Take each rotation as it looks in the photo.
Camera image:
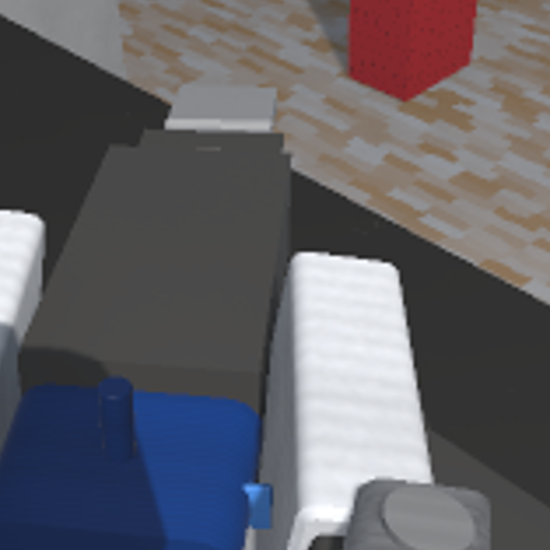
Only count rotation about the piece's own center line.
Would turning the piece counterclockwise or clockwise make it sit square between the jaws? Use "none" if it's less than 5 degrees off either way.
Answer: Clockwise
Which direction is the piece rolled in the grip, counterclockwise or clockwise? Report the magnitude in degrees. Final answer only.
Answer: Counterclockwise, 9 degrees
